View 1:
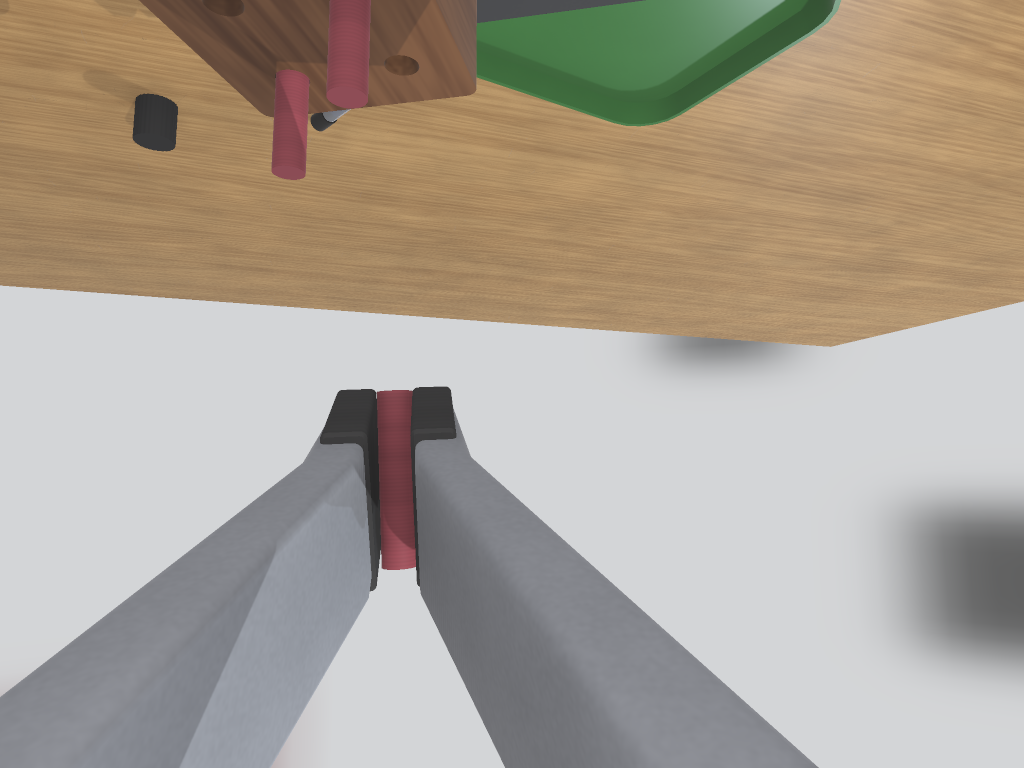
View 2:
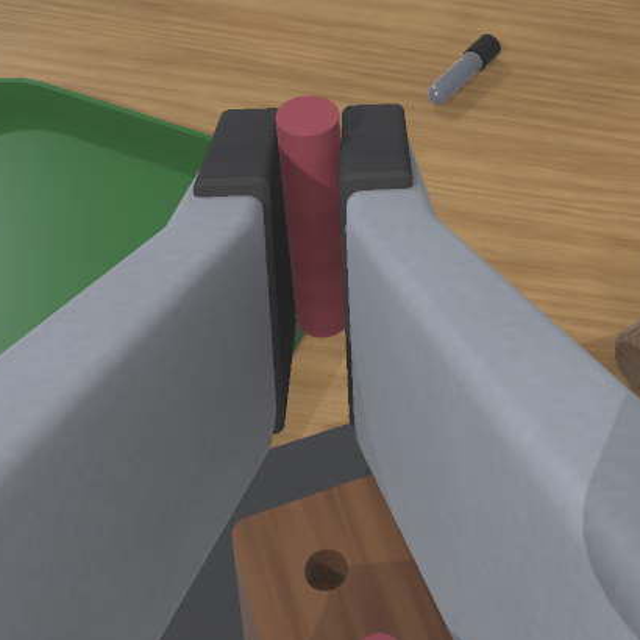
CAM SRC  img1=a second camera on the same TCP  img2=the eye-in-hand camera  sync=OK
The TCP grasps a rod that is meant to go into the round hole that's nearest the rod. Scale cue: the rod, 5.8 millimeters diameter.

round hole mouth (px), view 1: [401, 65]
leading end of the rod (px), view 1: [394, 391]
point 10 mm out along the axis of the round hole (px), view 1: [400, 119]
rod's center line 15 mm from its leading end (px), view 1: [397, 483]
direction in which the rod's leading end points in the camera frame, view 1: [-0.04, -1.00, 0.08]
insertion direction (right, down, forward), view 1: [0.00, -0.99, 0.13]
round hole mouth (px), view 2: [326, 569]
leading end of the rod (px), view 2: [323, 316]
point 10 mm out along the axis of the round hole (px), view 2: [325, 535]
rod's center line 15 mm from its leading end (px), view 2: [315, 218]
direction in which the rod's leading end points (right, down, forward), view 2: [-0.05, 0.78, 0.63]
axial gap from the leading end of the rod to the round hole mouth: 57.8 mm
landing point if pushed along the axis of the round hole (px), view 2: [326, 569]
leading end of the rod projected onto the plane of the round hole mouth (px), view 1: [401, 66]
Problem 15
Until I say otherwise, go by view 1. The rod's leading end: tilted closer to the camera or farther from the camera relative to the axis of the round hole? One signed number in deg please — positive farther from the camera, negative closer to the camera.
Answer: -2
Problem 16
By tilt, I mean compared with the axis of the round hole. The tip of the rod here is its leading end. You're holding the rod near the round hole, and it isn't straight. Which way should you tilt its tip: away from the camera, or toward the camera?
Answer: away
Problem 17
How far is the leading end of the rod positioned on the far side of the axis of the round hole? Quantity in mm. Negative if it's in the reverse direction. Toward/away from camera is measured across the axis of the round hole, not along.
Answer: 0.1
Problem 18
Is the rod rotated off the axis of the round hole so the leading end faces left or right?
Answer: left
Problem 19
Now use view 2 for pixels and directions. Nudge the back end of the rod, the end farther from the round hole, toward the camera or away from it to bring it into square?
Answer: Toward the camera
